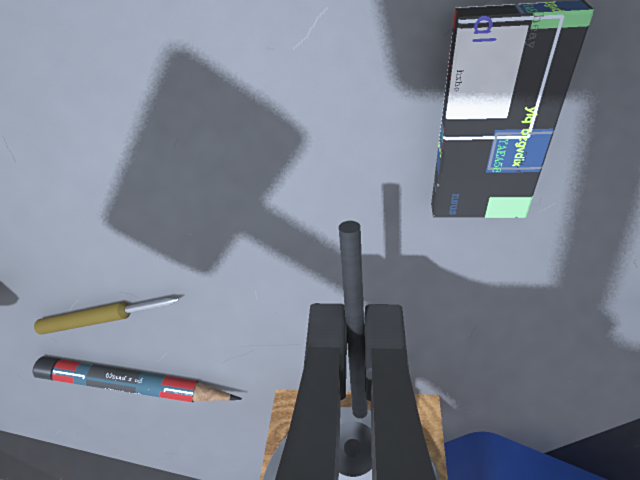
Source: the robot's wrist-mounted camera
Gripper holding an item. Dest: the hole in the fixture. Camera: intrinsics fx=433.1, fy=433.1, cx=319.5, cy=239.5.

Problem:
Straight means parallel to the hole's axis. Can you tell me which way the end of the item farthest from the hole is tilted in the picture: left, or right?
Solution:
Right
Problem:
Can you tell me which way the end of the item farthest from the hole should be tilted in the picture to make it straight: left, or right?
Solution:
Left
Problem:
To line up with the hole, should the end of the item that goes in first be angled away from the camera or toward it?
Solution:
away
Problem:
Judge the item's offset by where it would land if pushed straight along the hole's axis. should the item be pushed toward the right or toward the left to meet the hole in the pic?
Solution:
toward the left
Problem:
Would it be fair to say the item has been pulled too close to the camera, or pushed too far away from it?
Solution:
pushed
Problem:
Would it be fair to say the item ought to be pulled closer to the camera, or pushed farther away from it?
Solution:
pulled
